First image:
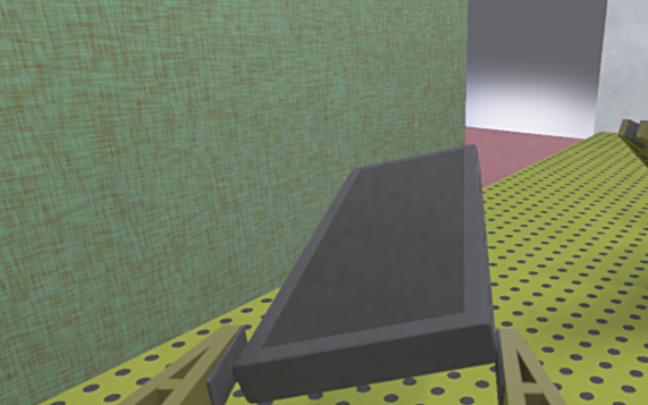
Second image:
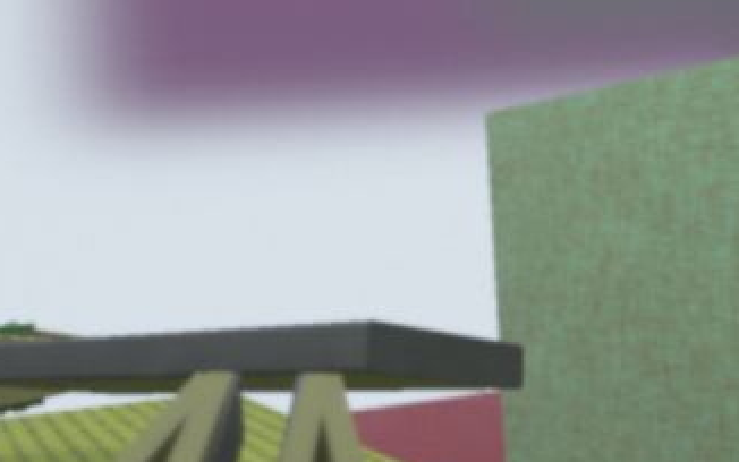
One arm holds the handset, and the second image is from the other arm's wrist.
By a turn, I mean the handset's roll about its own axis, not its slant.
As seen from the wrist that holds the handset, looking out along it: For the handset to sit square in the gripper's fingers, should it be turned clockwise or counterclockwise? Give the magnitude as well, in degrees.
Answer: clockwise, 12°

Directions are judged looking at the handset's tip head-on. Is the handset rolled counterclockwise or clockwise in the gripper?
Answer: clockwise
